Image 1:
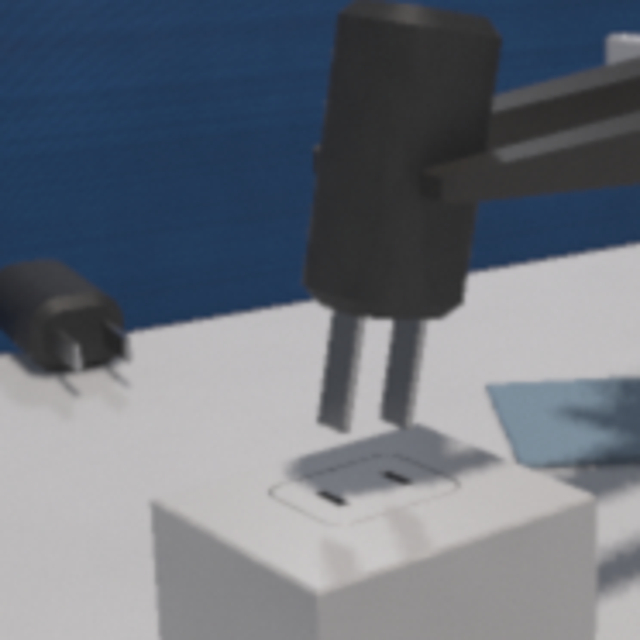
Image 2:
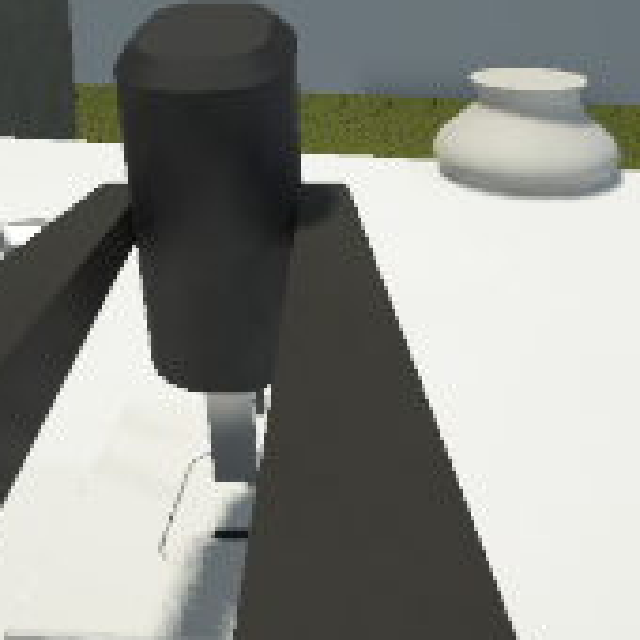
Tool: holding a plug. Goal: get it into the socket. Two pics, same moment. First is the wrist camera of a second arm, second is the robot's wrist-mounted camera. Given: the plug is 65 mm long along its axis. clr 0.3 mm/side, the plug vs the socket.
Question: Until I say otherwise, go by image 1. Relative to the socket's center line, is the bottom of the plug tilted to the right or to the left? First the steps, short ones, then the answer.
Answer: Bottom at (364, 427)
50 mm back along its center line: (410, 105)
If it were straight, that would be at (355, 106)
The difference has a component of 55.5 px to the right
At about 6.74 px/mm, that's 55.5 / 6.74 = 8.2 mm
Its top leans asin(8.2 / 50) = 9° that way, so its bottom points to the left
Answer: left
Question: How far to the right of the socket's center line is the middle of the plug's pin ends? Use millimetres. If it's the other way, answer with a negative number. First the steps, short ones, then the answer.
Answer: Bottom at (364, 427), socket at (364, 488)
Gap along the axis ≈ 10.2 mm
Pushed straight in, it lands at (366, 488)
Its miss has a component of 1.6 px to the right
Scale that way ≈ 6.41 px/mm
Offset = 1.6 / 6.41 = 0.2 mm
Answer: 0.2
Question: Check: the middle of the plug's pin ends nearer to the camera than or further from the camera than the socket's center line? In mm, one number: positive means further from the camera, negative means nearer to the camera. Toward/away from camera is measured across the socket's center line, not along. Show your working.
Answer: Image 1: bottom at (364, 427), socket at (364, 488)
Image 2: bottom at (241, 445), socket at (245, 505)
Let g be the gap along the axis, d the offset away from image 1's camera, and s the offset to the right in image 1
s ≈ 0.3 mm
In image 1 it looks 9.4 mm out along the axis: 0.93 g + 0.37 d = 9.4
In image 2 it looks 8.1 mm out along the axis: 0.8 g - 0.43 d - 0.42 s = 8.1
Solving: g = 10.2 mm, d = -0.2 mm
Answer: -0.2
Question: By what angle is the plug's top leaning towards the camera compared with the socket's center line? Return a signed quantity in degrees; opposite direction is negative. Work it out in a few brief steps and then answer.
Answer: If it were straight, the plug would be seen about 70° from end-on
It's seen about 77° from end-on
Its top leans 77 - 70 = 7° further from the camera, so its bottom points nearer to the camera
Answer: -7
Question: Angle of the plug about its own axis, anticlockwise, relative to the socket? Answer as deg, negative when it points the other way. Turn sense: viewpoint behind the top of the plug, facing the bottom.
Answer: 4
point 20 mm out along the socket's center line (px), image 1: (361, 366)
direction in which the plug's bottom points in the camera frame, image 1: [-0.15, 0.98, 0.15]
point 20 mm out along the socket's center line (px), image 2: (241, 384)
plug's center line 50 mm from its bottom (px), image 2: (216, 140)
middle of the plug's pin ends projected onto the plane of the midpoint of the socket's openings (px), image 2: (243, 505)
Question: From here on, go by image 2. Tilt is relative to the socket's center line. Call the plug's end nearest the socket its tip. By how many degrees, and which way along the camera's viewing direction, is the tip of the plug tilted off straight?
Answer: 11° away from the camera
